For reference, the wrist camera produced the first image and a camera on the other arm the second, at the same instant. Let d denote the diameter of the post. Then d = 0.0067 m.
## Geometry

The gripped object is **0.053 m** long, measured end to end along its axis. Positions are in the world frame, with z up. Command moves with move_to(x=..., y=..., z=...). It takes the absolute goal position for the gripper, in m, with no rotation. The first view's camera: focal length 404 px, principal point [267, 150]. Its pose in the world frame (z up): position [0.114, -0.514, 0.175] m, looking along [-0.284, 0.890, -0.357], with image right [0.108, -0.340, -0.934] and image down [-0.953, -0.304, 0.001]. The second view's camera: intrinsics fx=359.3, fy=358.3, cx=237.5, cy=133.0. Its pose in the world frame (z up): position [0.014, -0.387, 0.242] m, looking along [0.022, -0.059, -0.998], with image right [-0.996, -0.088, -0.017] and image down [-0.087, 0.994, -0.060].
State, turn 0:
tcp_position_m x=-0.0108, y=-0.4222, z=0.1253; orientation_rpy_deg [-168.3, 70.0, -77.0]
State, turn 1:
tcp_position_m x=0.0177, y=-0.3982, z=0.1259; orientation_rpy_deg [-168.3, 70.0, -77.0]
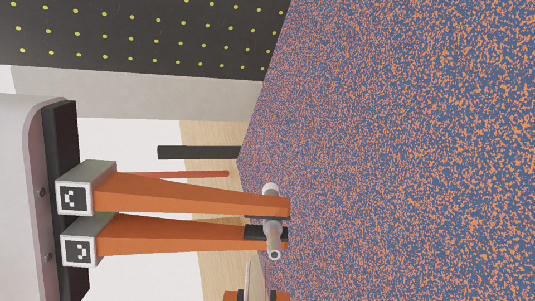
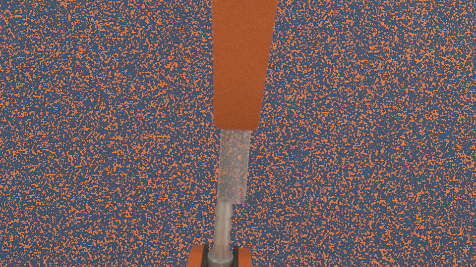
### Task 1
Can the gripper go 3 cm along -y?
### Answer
move_to(x=0.0177, y=-0.4282, z=0.1259)
